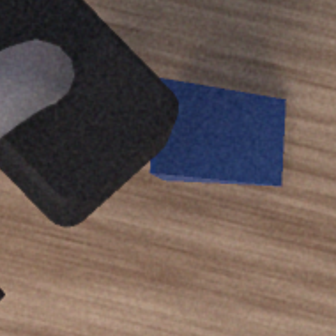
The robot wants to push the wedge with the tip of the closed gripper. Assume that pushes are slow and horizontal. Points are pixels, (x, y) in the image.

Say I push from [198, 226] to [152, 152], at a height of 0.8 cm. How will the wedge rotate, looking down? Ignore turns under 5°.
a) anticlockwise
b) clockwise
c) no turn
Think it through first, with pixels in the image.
In the image, it goes mostly up.
The center of mass is at [204, 135].
The push's line passes left of the center of mass.
Pushing up, left of the center of mass, turns it clockwise.
Answer: b
